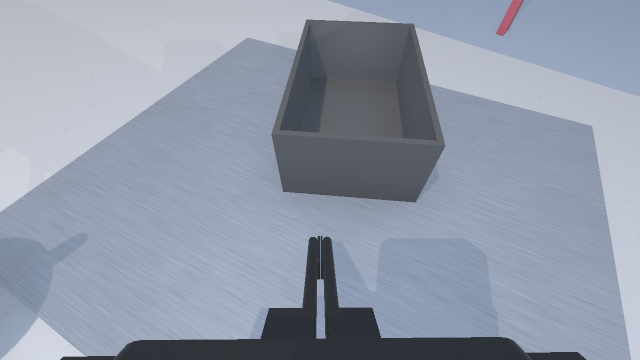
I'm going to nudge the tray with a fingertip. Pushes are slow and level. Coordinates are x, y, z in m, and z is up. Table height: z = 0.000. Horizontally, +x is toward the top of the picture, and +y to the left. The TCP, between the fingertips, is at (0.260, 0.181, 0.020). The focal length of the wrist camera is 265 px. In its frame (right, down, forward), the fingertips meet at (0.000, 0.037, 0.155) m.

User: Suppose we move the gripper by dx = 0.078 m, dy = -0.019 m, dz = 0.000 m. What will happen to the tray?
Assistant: It slides along with almost no turn.

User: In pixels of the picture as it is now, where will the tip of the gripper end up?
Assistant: (344, 146)

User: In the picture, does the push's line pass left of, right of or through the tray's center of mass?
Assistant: Through it
